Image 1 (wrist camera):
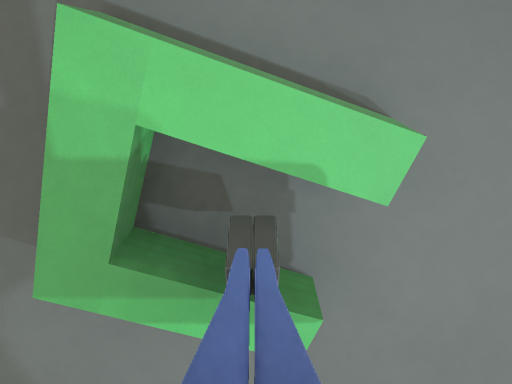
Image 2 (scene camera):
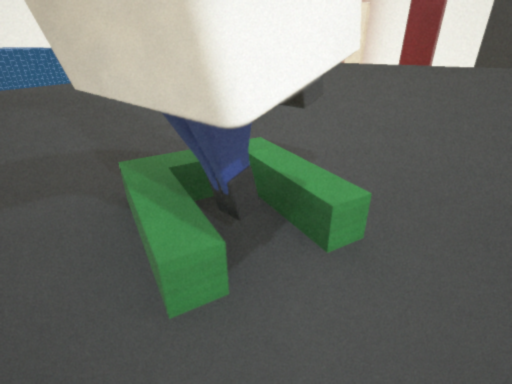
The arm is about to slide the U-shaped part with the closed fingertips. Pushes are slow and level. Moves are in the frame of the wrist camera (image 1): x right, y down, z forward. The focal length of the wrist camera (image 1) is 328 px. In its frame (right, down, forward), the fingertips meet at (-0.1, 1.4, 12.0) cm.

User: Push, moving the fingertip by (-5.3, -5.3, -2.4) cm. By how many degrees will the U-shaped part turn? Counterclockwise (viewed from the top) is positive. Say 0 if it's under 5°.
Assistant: 14

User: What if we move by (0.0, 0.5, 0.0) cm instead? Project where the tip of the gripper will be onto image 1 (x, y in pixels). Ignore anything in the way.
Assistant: (252, 244)

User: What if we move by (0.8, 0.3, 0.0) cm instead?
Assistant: (275, 237)

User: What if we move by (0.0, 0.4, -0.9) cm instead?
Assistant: (252, 244)

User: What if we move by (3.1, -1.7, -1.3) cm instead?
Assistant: (349, 182)

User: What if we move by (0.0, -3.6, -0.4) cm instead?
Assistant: (252, 127)
